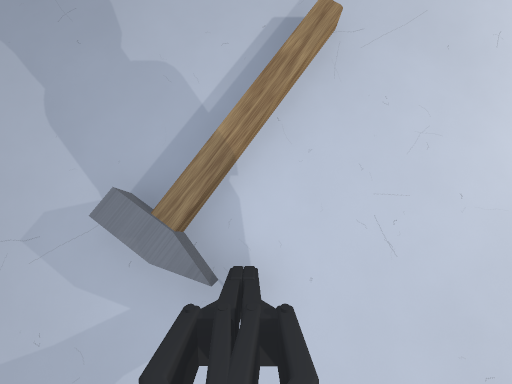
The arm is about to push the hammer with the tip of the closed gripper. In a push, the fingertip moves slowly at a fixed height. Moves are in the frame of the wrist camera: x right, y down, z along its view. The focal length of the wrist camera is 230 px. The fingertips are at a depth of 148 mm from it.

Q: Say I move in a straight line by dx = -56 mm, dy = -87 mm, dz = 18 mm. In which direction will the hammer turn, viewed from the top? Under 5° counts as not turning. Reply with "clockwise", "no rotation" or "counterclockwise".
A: counterclockwise
